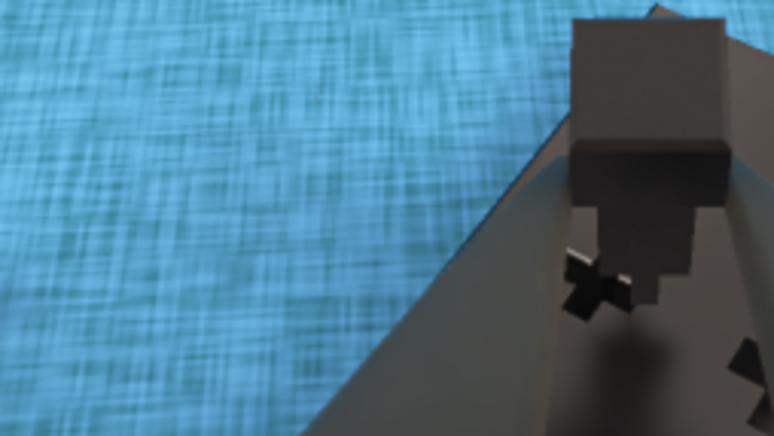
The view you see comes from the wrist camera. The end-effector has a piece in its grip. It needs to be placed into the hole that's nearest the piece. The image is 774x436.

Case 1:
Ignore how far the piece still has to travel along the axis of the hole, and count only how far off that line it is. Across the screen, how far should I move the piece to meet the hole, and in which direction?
6.7 mm to the left
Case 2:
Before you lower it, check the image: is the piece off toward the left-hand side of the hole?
No
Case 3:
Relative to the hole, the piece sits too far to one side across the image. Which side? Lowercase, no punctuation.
right
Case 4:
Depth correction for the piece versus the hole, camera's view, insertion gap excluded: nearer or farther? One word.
farther
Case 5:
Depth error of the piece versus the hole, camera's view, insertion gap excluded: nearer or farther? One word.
nearer
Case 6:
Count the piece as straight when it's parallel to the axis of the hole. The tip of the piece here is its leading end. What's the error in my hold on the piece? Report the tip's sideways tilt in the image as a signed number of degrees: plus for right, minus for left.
3°
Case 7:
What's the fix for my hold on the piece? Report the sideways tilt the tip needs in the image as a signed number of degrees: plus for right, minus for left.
-3°
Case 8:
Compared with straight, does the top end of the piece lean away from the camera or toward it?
toward
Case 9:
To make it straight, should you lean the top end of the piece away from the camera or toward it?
away
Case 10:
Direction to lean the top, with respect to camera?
Away from the camera.
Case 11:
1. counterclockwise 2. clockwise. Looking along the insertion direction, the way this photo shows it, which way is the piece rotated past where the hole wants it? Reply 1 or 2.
1
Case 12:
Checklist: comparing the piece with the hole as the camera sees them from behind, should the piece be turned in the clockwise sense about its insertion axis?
Yes
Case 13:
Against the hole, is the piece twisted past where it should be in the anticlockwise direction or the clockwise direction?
anticlockwise
